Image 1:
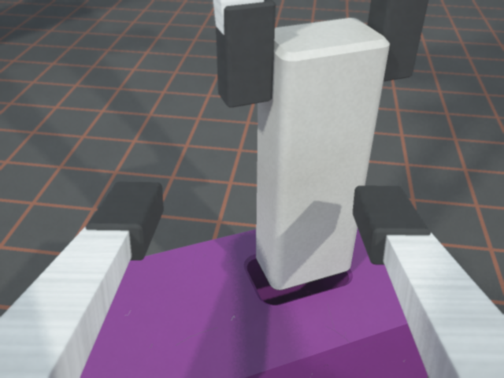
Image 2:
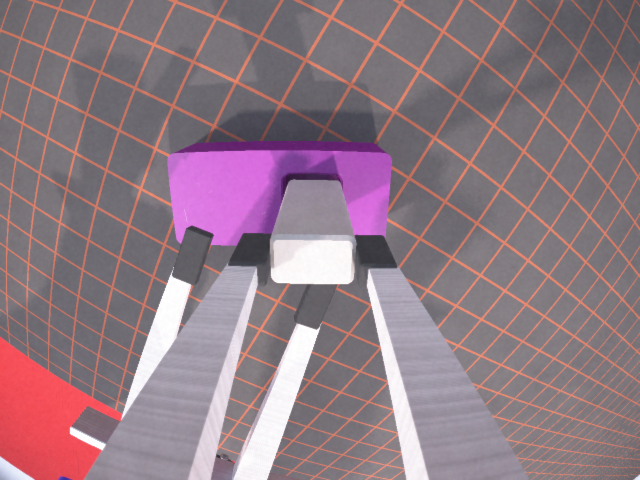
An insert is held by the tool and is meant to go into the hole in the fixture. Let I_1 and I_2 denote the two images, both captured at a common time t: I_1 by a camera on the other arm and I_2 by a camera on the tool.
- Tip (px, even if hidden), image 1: (302,263)
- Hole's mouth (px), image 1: (297,269)
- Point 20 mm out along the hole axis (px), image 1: (302,215)
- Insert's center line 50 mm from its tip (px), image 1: (317,102)
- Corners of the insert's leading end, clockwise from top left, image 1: (258,257), (326,239), (347,269), (276,290)
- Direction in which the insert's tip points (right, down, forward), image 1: [-0.01, 0.79, 0.61]
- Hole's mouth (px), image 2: (311,193)
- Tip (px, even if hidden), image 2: (314,195)
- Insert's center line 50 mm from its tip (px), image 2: (313,239)
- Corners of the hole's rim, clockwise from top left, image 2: (282,174), (341,175), (339,212), (283,212)
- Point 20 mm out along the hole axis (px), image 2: (311,207)
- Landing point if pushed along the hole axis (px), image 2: (314,194)
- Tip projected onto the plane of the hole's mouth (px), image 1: (302,269)
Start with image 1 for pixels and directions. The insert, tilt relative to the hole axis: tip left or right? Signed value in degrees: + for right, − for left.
0
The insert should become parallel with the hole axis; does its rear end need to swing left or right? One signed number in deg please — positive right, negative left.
0
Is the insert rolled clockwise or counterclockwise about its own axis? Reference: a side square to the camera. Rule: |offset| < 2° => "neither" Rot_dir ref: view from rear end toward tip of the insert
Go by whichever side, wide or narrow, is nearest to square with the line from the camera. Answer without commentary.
Counterclockwise
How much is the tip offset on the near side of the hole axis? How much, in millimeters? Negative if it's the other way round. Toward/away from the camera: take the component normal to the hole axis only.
-0.3
